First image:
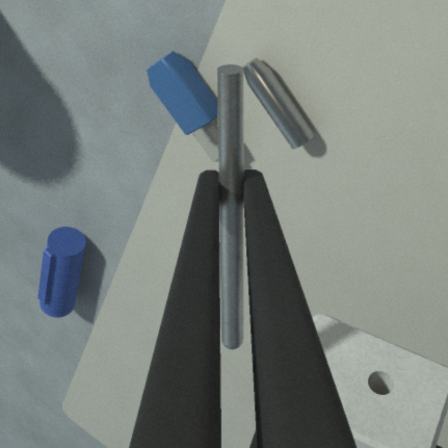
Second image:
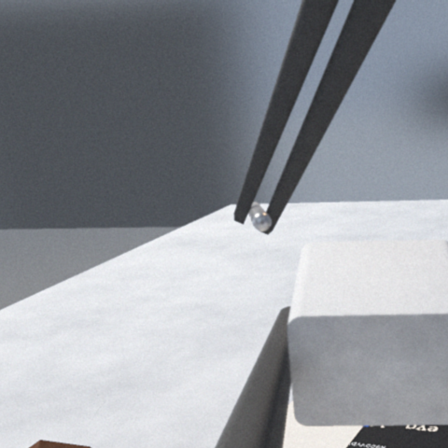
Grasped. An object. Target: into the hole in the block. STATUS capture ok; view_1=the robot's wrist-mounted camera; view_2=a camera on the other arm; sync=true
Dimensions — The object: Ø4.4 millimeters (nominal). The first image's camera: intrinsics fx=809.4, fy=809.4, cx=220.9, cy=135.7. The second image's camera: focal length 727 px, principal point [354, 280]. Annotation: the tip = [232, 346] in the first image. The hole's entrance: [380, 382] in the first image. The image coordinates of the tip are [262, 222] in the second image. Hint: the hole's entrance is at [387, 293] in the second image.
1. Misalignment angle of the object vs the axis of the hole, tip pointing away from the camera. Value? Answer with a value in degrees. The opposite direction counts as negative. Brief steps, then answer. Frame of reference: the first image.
Tip at [232, 346]
50 mm back along its center line: [230, 116]
If it were straight, that would be at [242, 181]
The difference has a component of 74.6 px away from the camera
At about 4.58 px/mm, that's 74.6 / 4.58 = 16.3 mm
Its rear end leans asin(16.3 / 50) = 19° that way, so its tip points towards the camera
Final answer: -19
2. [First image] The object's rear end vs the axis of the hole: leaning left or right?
left
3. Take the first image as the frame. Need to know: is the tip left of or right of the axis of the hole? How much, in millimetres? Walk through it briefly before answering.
Tip at [232, 346], hole at [380, 382]
Gap along the axis ≈ 12.0 mm
Pushed straight in, it lands at [230, 375]
Its miss has a component of 148.7 px left
Scale that way ≈ 4.87 px/mm
Offset = 148.7 / 4.87 = 30.5 mm
Final answer: 30.5 mm left
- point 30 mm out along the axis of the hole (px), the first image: [407, 304]
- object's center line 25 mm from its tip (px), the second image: [258, 215]
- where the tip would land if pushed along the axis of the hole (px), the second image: [255, 243]
